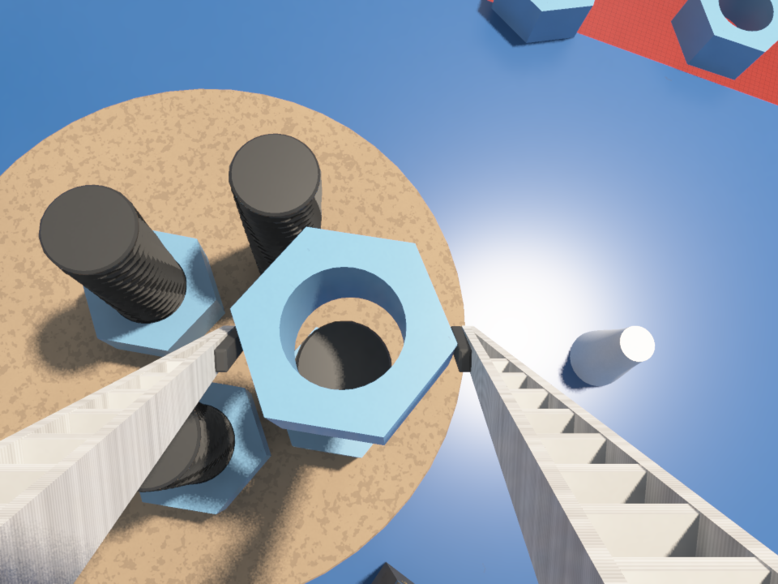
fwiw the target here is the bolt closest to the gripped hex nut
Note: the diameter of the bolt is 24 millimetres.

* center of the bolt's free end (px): (344, 367)
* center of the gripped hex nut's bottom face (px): (349, 349)
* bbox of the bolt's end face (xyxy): [298, 322, 389, 413]
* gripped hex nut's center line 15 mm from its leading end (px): (344, 333)
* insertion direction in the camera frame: [-0.10, 0.25, 0.96]
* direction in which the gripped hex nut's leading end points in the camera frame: [0.00, 0.31, 0.95]
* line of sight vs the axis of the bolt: 8°

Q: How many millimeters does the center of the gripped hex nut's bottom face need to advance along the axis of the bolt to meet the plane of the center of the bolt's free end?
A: Hard to tell when looking along the axis: probably 0 to 13 mm. A look from the side would help.
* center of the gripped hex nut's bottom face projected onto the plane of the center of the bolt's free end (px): (347, 357)
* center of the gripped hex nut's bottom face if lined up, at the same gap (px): (346, 360)

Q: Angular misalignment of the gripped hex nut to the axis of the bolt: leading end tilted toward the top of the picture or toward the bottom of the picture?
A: down

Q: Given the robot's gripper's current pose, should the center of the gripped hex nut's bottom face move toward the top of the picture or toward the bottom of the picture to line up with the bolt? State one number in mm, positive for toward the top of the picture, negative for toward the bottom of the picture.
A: -2.4

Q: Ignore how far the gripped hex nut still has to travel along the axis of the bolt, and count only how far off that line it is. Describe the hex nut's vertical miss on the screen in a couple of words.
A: Too far up

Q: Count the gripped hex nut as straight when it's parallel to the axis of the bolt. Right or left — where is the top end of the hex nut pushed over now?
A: It is pushed over to the left.

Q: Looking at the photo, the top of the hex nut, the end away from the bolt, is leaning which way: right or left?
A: left
